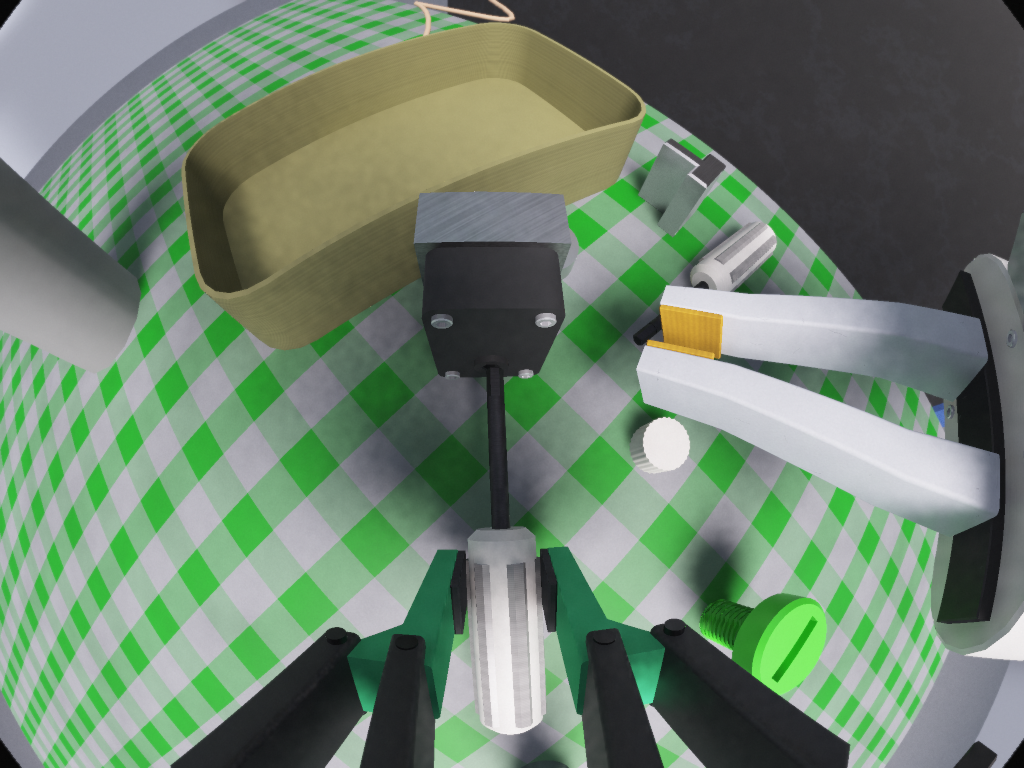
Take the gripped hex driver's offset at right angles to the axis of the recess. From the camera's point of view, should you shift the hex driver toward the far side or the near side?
The far side

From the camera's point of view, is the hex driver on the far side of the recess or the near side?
The near side

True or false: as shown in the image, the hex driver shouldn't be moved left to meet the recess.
False

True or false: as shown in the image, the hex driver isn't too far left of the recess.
True
